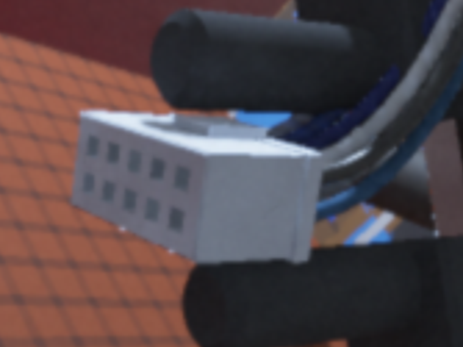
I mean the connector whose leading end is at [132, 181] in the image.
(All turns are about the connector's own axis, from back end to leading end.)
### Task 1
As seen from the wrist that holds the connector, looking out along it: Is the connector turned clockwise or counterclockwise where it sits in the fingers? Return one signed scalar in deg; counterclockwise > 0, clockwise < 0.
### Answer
+24
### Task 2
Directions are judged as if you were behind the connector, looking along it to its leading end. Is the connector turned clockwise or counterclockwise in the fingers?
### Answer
Counterclockwise
